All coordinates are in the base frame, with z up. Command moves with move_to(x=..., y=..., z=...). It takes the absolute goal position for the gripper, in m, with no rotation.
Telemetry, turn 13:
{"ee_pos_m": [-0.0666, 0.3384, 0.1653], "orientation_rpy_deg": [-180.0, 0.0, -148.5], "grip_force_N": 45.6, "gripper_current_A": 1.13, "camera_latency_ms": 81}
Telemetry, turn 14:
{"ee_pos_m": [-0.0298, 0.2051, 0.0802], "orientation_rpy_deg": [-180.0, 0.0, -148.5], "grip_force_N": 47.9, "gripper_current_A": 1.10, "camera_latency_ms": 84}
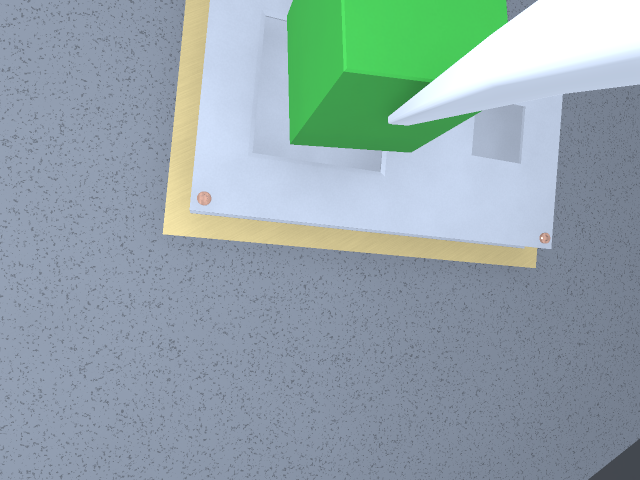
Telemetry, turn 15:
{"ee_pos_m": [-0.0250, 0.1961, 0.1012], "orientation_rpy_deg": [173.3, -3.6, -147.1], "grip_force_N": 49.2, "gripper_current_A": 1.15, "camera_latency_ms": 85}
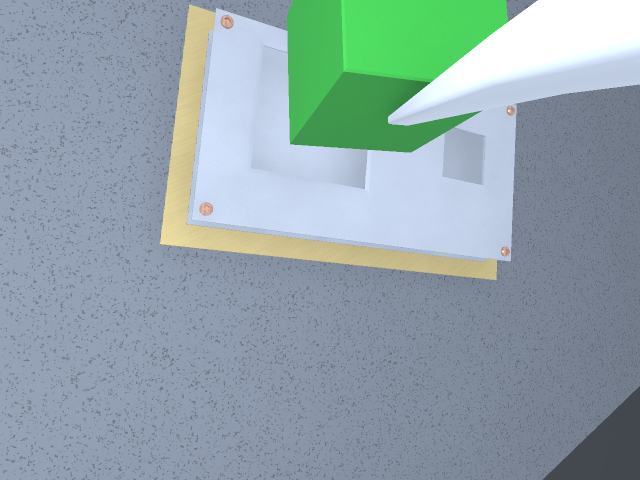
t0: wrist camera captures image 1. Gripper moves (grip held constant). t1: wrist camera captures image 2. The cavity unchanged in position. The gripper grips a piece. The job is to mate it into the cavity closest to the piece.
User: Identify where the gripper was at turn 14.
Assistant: [-0.0298, 0.2051, 0.0802]

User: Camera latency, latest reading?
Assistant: 85 ms

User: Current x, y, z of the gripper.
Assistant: [-0.0250, 0.1961, 0.1012]

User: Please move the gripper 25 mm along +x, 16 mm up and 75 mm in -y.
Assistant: move_to(x=0.0000, y=0.1211, z=0.1172)
